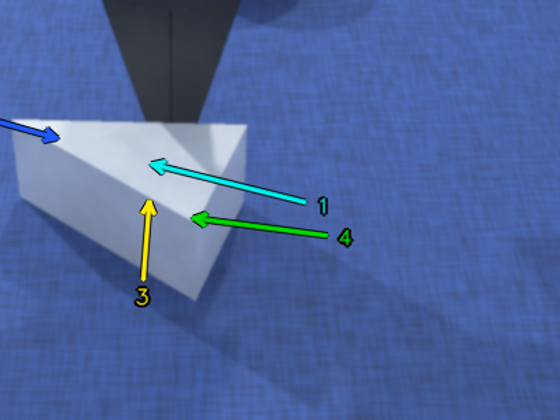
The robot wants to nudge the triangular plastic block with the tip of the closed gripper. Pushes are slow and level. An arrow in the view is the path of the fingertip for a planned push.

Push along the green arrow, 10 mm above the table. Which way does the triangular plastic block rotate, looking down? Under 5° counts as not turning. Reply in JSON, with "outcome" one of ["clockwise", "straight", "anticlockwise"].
{"outcome": "straight"}
